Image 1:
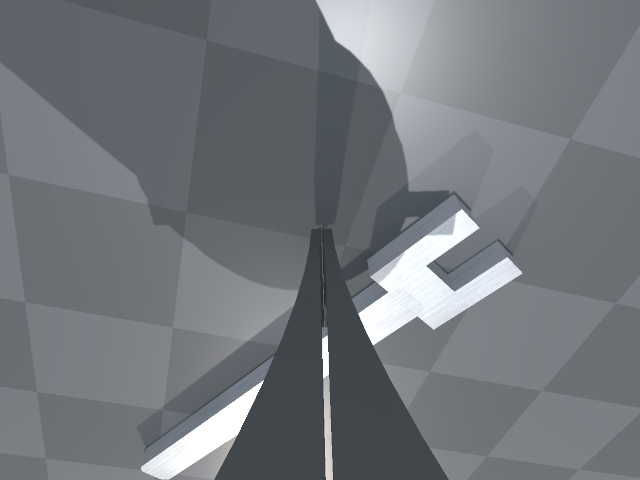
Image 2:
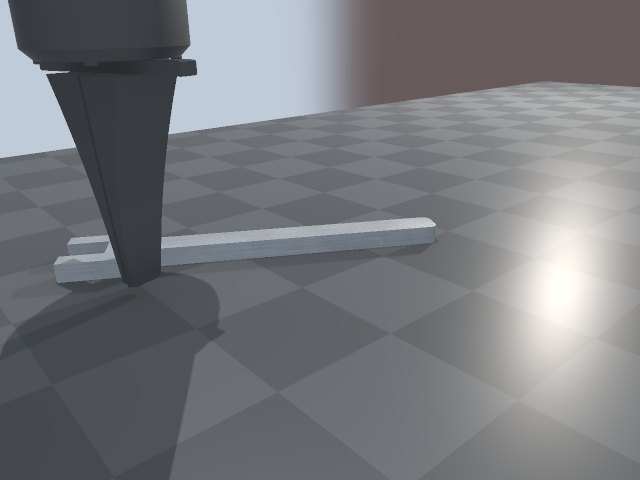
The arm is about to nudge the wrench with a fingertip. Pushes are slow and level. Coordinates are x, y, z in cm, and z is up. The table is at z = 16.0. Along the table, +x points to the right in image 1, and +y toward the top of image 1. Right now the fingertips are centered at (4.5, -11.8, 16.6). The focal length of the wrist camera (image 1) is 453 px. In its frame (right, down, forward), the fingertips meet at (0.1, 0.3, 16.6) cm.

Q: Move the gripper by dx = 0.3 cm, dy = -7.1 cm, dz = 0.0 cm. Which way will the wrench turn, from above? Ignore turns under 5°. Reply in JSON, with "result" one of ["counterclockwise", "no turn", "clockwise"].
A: {"result": "clockwise"}

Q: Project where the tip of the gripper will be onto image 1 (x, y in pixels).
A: (327, 374)

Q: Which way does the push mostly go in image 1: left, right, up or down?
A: down

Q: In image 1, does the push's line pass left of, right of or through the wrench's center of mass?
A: Right of it
